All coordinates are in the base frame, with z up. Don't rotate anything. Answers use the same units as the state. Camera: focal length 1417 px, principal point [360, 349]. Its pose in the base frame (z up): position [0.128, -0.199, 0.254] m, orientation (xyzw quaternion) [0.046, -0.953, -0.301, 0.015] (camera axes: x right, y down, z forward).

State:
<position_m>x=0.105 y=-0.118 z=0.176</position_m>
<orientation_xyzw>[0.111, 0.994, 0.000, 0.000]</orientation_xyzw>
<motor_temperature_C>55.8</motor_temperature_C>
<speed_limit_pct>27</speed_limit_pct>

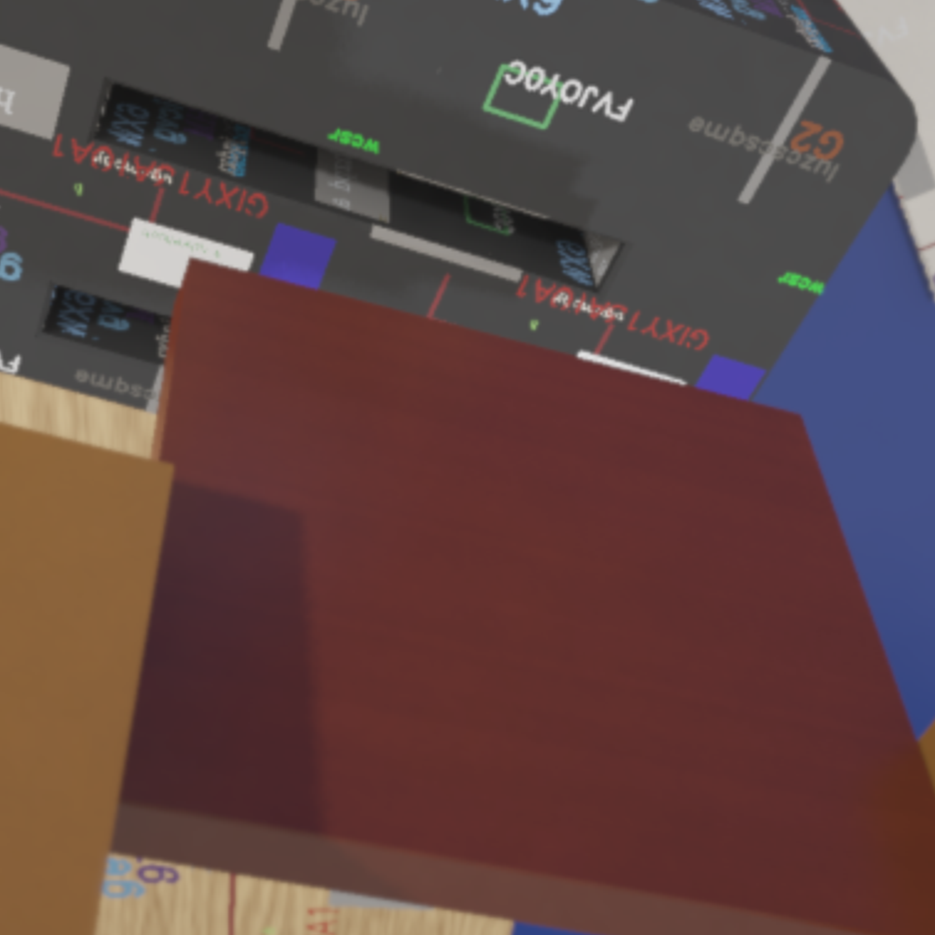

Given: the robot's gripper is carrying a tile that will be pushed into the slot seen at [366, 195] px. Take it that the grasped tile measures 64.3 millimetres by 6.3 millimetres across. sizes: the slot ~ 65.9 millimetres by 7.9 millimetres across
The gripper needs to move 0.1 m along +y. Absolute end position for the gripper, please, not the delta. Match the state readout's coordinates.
x=0.105 y=-0.018 z=0.176

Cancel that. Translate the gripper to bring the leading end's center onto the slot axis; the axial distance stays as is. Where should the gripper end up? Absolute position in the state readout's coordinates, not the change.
x=0.118 y=-0.115 z=0.176

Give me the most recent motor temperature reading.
55.8 C
